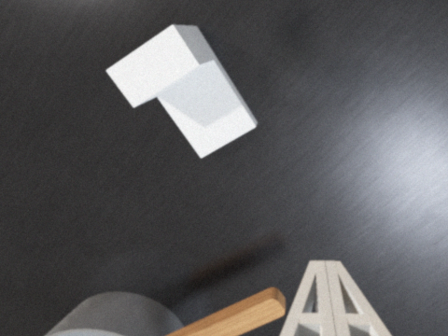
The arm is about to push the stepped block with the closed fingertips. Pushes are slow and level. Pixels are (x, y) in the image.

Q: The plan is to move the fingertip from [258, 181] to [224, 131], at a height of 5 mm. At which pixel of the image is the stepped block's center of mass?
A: [182, 81]

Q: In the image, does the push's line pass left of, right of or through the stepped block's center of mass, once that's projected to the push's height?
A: Through it

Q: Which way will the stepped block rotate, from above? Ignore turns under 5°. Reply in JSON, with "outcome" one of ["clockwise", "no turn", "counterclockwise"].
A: {"outcome": "no turn"}
